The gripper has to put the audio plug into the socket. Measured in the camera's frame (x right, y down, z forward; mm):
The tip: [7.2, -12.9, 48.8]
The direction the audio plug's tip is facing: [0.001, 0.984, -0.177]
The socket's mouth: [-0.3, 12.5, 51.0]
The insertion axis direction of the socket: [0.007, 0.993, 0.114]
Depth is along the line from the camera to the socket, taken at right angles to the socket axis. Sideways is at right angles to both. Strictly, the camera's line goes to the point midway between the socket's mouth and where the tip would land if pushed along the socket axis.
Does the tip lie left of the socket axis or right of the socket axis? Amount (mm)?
Right, 7.6 mm

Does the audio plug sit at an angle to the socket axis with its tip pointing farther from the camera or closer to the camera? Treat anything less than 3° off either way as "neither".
Closer

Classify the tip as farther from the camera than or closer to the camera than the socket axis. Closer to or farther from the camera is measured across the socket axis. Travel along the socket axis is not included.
Farther
